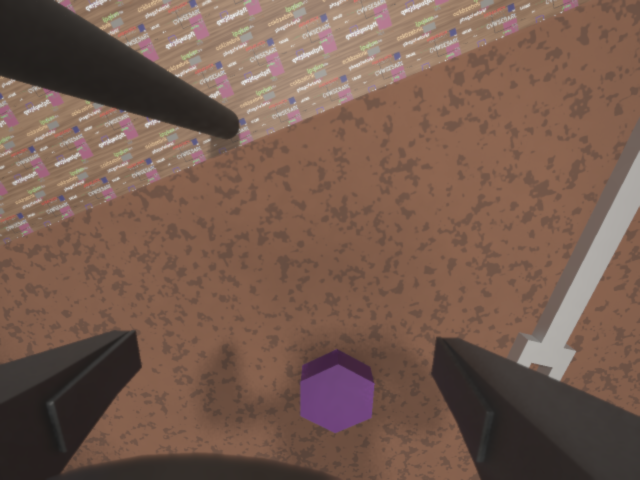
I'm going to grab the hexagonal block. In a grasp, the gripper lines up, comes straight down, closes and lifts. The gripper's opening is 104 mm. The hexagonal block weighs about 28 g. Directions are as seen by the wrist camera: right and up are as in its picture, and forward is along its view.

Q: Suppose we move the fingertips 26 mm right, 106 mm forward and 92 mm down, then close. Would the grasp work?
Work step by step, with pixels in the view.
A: Open fingertips: (268, 418) and (410, 421)
Their height above the table: 4 mm
Way in: clear.
The fingers overlap it by 12 mm from their tips.
They meet a corner or a slope.
That's too steep for friction to hold.
Answer: No
